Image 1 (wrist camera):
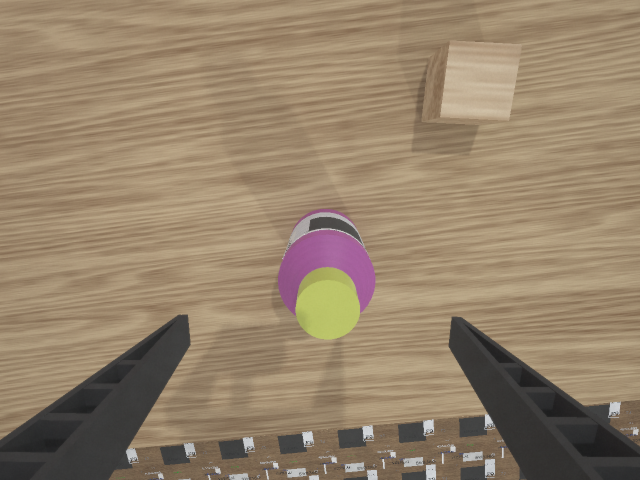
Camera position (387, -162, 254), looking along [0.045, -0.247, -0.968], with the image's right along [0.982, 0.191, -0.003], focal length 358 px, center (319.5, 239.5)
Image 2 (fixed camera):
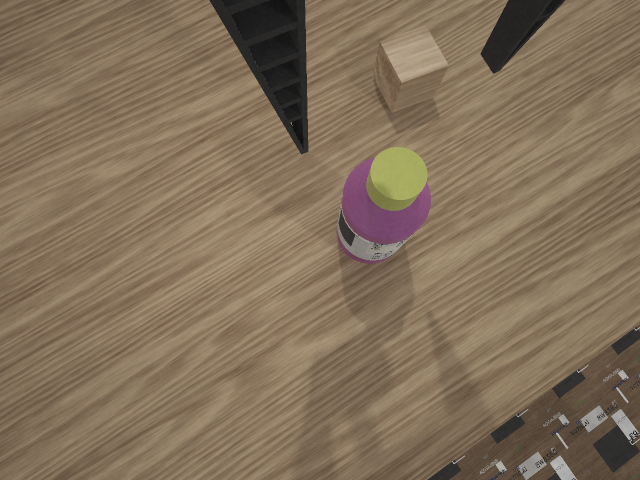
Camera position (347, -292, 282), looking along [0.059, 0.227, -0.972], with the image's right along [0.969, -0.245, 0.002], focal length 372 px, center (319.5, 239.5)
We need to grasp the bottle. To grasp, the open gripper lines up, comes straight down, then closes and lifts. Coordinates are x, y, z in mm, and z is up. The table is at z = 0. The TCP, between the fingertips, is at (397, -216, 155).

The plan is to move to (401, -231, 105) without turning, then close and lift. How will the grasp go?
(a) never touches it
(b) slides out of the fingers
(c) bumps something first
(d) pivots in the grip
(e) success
e

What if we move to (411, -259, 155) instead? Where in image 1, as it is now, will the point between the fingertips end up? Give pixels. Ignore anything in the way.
(335, 451)

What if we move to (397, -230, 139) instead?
(312, 344)
